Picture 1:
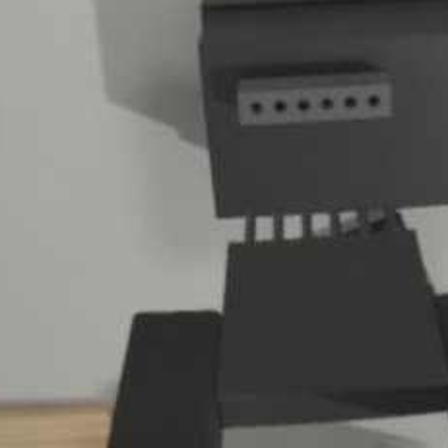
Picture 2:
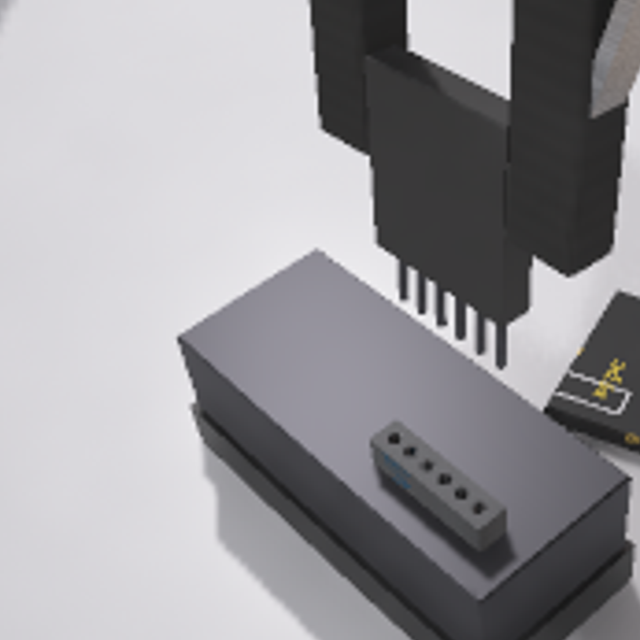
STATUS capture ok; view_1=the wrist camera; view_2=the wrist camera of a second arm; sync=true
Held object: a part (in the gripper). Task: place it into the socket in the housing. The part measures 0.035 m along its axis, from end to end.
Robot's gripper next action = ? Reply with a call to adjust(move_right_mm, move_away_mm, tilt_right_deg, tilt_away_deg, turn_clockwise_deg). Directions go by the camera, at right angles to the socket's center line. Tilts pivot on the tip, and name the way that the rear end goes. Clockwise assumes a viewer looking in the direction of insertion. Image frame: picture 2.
adjust(-3.8, -2.8, -3, -3, 1)

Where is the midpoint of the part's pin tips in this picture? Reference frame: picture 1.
(320,212)

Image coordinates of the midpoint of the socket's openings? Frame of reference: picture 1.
(314,105)

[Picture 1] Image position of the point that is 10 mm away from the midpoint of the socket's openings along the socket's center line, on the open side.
(316,132)

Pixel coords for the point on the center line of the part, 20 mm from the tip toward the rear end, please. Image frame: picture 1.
(327,312)

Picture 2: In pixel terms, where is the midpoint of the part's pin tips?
(450,330)

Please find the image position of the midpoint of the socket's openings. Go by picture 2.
(435,472)

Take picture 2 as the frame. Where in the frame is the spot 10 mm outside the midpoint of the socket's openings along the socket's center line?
(430,425)

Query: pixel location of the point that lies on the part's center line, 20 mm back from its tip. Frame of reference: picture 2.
(448,197)

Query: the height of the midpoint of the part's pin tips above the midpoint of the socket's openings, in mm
24.2

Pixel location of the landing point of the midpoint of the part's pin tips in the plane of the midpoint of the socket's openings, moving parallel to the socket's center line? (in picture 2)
(461,454)

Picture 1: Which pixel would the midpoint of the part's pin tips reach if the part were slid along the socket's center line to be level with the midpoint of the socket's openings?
(315,133)

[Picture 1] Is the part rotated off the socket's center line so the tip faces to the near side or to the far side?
Near side

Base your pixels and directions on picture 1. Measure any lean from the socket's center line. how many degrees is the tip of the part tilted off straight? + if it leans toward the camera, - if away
+3.7°
